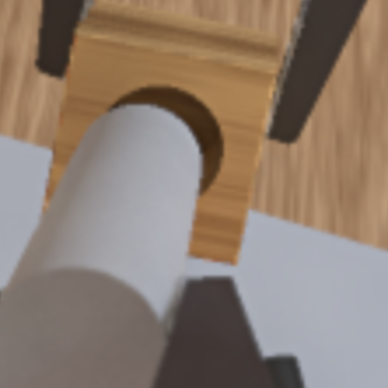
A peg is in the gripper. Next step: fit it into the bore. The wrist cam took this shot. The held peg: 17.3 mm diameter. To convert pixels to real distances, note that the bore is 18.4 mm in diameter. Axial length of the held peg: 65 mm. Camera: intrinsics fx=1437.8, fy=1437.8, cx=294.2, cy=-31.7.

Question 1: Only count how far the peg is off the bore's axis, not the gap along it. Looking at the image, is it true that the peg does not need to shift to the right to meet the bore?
No
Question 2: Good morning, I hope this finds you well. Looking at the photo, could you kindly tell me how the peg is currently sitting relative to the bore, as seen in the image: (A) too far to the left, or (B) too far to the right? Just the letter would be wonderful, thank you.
A
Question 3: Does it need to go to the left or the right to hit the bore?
right
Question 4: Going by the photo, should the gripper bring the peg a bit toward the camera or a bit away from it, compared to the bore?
A bit toward the camera, 1 mm.
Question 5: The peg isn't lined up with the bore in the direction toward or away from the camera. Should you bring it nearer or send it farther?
Nearer
